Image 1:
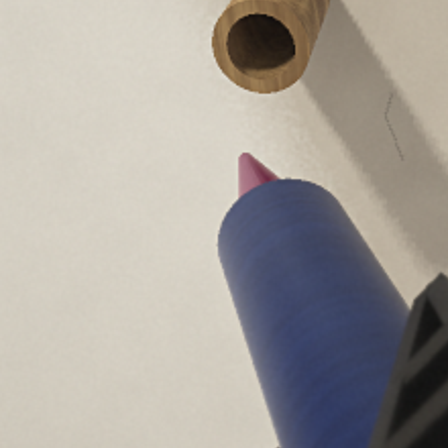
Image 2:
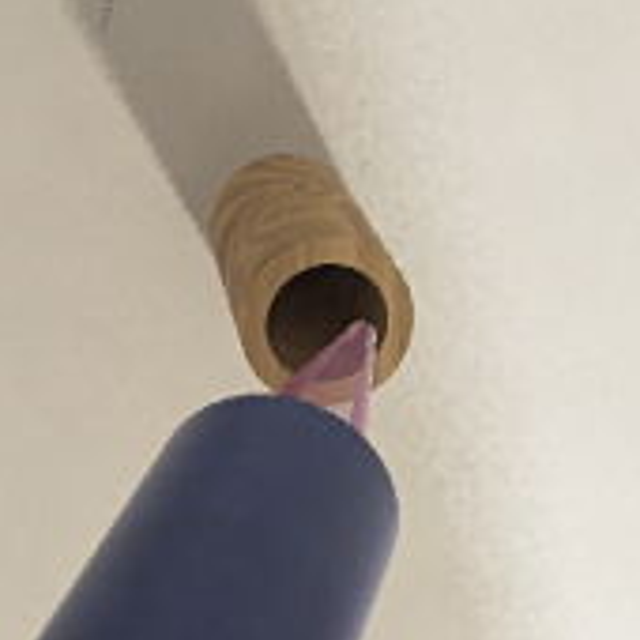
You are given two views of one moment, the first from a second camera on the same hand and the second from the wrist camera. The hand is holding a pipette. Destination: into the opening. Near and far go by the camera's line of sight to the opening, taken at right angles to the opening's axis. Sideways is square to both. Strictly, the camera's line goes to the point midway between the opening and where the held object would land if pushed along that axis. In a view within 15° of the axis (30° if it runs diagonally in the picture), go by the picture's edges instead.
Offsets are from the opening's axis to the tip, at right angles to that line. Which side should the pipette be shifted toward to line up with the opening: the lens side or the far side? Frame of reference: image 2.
the far side
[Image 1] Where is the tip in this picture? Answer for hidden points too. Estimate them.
(245, 159)
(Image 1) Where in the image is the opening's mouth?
(260, 47)
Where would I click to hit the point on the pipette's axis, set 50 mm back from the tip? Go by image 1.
(318, 309)
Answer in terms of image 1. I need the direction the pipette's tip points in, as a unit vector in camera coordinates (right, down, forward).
[-0.33, -0.40, 0.85]
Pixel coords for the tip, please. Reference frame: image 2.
(361, 334)
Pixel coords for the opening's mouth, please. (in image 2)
(327, 323)
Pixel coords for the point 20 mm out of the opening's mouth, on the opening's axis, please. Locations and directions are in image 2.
(359, 394)
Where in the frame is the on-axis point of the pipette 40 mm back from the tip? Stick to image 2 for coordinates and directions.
(241, 572)
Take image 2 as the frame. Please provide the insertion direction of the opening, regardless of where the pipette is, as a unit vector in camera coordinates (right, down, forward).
[-0.04, -0.45, 0.89]
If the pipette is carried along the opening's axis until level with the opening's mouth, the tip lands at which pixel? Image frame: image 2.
(313, 240)
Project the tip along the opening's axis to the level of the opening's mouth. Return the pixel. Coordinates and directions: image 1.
(274, 92)
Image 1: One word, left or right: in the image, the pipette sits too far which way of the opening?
right
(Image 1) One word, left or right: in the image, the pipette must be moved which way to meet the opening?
left
